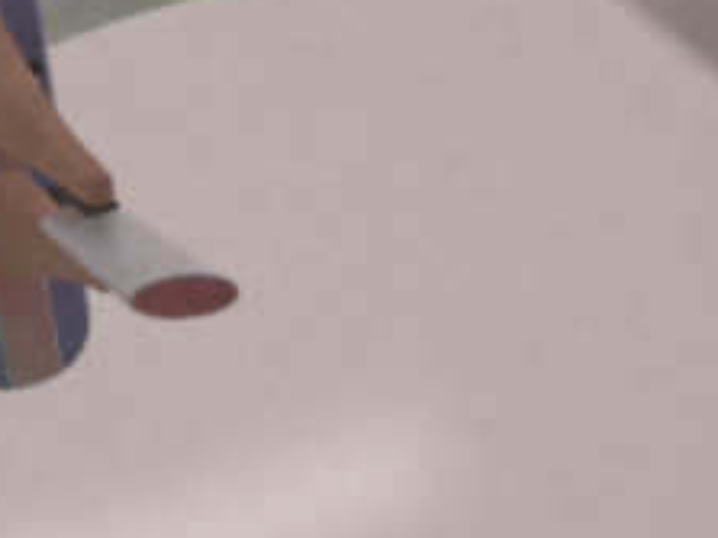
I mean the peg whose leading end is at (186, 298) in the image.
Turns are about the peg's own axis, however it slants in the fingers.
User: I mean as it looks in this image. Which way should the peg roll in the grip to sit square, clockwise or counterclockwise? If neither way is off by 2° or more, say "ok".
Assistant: Counterclockwise
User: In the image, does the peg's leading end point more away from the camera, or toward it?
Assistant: Toward
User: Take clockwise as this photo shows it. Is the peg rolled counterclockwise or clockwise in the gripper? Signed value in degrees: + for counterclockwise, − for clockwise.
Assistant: -11
